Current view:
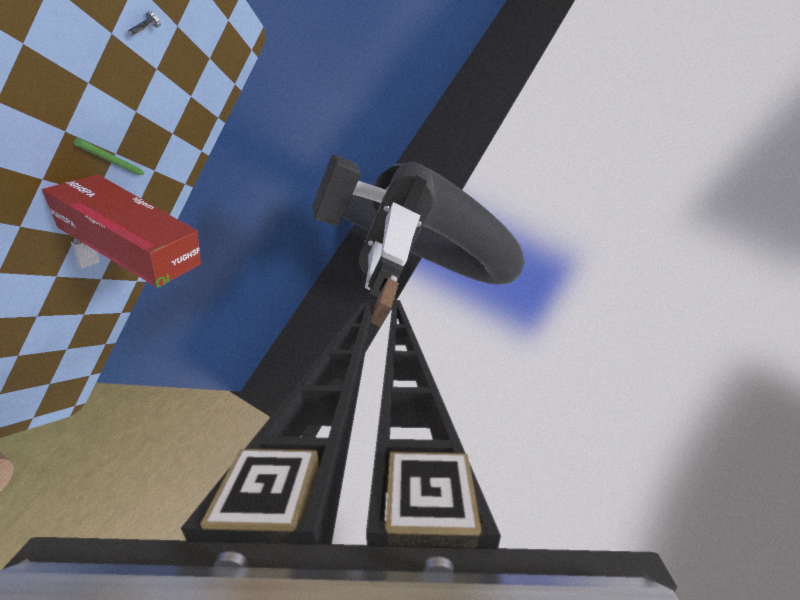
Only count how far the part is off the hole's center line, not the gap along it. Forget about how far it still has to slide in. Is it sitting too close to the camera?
Yes
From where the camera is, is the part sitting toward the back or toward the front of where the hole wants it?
front
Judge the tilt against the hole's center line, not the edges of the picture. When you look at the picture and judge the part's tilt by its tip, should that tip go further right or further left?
The tip should go further left.
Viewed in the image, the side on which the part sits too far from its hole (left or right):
Right
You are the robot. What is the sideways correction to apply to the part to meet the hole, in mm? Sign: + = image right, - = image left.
-3.6 mm
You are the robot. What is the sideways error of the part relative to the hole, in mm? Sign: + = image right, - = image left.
+3.6 mm
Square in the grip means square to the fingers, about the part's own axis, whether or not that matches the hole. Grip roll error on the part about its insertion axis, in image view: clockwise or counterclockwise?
clockwise
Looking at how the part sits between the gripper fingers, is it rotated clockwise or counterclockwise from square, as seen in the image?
Clockwise
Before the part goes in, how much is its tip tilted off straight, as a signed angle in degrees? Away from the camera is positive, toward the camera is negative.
+2.4°
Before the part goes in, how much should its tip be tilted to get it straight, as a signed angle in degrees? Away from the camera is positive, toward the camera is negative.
-2.4°
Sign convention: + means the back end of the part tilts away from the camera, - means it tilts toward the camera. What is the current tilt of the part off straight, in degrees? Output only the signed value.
-2.4
